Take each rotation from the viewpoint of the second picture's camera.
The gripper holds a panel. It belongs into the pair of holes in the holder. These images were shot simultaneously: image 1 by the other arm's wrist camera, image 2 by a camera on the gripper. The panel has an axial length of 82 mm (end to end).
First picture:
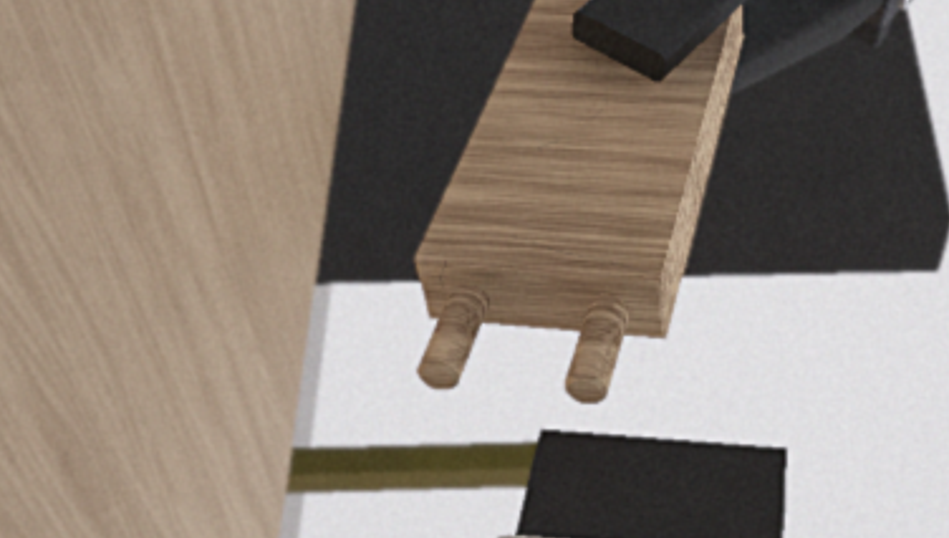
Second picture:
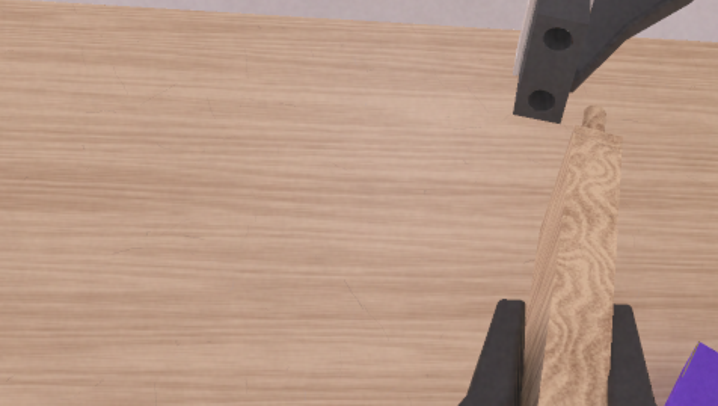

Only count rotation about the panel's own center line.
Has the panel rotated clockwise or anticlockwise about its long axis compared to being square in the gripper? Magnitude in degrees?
13° clockwise
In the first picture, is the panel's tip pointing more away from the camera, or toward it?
toward
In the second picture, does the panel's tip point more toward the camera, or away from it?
away
